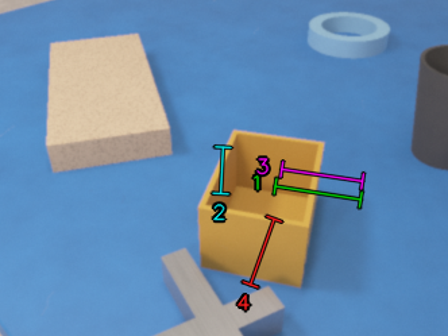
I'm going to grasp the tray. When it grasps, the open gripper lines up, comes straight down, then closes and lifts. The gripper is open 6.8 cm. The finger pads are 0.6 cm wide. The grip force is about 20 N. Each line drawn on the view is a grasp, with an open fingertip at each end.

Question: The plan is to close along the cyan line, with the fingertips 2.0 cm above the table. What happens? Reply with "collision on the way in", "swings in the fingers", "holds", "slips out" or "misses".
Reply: collision on the way in
